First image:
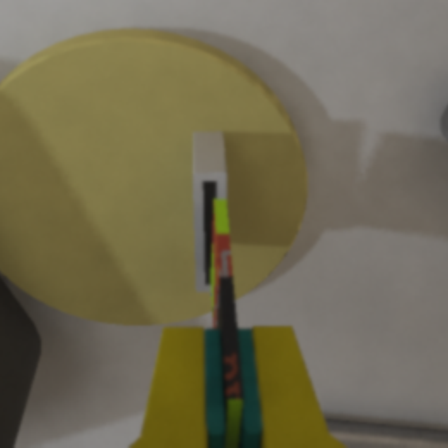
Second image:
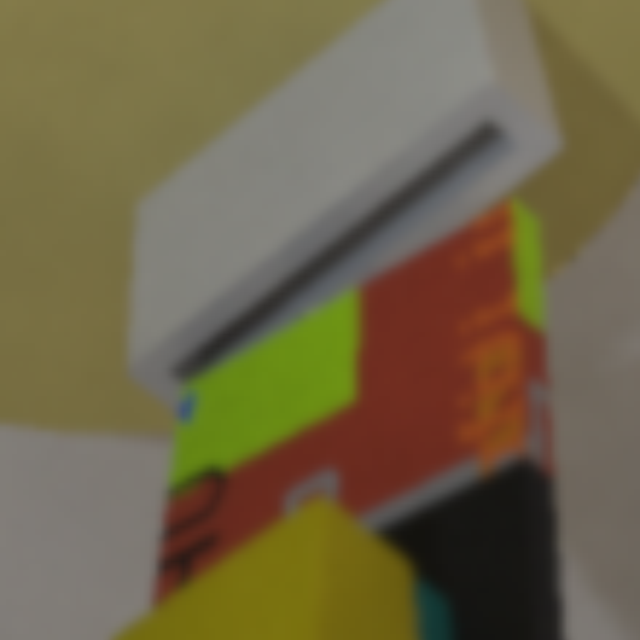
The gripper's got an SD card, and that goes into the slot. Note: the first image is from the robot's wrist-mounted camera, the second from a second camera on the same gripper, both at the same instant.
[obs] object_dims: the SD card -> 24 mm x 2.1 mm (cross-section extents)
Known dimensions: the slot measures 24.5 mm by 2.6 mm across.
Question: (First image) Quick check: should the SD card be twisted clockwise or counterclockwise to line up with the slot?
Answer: counterclockwise
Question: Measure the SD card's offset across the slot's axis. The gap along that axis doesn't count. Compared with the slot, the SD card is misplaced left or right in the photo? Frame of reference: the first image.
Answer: Right
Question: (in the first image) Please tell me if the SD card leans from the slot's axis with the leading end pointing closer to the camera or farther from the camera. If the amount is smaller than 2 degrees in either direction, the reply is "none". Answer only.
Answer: Closer
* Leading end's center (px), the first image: (217, 244)
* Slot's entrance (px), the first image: (210, 235)
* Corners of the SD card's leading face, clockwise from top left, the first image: (213, 198), (226, 198), (221, 285), (210, 285)
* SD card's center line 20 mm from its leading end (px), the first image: (225, 354)
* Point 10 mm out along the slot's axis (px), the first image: (212, 276)
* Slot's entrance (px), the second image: (339, 261)
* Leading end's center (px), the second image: (352, 304)
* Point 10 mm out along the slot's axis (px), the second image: (351, 402)
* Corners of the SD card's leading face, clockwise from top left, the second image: (182, 384), (512, 194), (537, 217), (207, 403)
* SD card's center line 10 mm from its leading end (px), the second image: (345, 468)
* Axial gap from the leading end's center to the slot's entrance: 0.20 cm
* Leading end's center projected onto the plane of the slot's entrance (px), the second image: (350, 277)
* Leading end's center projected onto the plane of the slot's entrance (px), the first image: (217, 236)
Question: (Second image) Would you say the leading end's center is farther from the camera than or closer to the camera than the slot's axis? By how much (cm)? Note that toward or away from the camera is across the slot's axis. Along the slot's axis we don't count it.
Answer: 0.12 cm farther
